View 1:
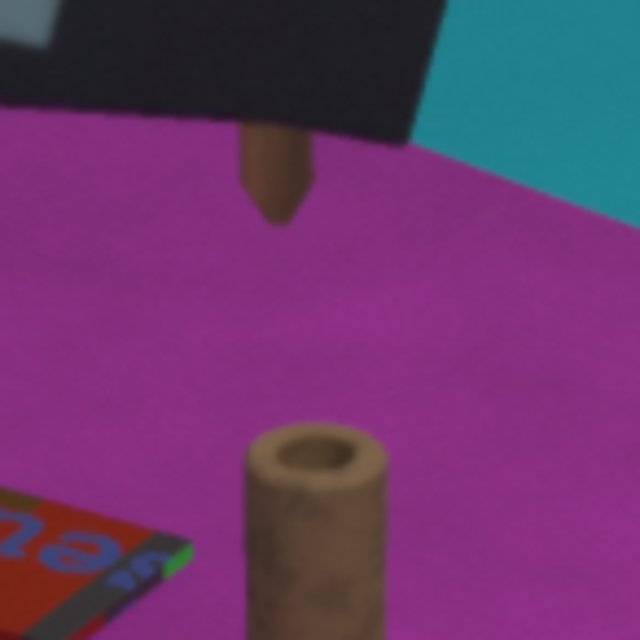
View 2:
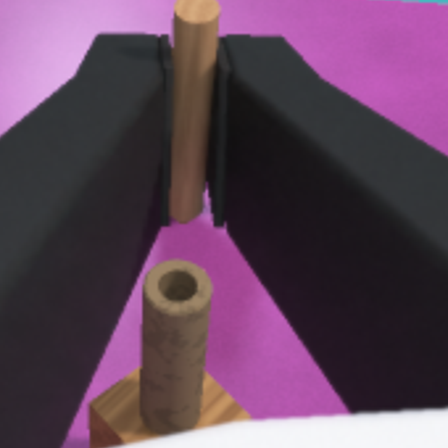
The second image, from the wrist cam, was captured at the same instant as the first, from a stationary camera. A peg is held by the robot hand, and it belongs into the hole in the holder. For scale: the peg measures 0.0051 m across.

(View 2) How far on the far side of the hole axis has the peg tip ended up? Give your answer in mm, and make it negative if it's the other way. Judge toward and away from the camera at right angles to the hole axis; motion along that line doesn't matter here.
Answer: -4.1
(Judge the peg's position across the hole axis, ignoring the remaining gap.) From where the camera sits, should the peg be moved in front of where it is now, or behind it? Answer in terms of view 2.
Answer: behind
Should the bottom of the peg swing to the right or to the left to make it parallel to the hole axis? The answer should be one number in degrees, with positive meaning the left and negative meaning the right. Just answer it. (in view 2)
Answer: 0.0
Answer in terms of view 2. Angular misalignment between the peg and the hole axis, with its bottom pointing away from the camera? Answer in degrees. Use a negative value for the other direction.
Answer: 2.5
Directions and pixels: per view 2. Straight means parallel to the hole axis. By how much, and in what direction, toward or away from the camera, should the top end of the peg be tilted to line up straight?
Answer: 2.5° away from the camera
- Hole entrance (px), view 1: (315, 452)
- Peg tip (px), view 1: (278, 220)
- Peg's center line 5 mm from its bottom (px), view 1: (276, 155)
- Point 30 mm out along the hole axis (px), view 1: (315, 62)
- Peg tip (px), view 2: (183, 219)
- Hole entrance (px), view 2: (177, 285)
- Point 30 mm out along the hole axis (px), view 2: (186, 142)
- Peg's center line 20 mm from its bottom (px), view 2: (189, 117)
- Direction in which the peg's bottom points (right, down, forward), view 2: [0.01, 0.71, 0.71]
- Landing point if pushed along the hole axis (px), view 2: (177, 308)
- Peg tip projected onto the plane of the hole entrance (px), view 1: (279, 473)
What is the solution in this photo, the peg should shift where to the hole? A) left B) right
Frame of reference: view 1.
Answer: B
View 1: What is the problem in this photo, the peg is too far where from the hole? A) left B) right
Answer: A
